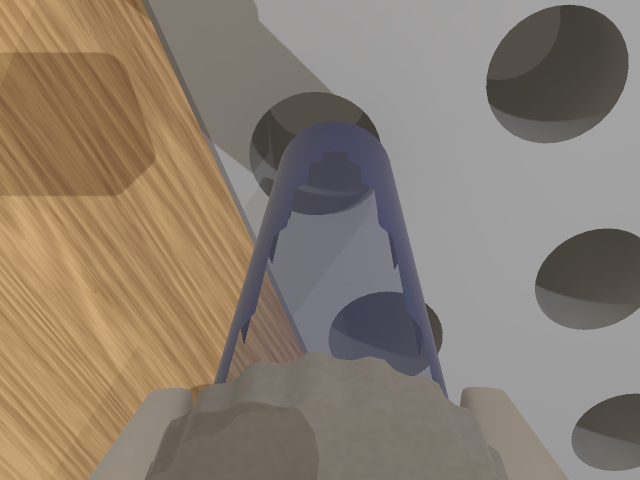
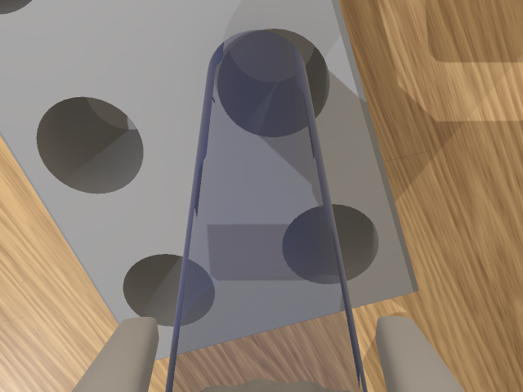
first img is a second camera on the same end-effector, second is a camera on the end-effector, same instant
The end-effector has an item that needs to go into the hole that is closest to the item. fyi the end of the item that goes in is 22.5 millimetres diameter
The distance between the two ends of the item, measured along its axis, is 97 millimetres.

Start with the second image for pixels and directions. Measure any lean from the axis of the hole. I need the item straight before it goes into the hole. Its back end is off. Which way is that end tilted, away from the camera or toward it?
Away from the camera.
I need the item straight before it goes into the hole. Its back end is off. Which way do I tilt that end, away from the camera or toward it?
Toward the camera.
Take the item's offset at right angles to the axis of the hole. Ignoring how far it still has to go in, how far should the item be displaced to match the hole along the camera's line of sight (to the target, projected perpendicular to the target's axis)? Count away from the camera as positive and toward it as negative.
+3 mm
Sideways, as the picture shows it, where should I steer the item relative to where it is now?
Further right
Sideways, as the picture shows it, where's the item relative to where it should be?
Too far left
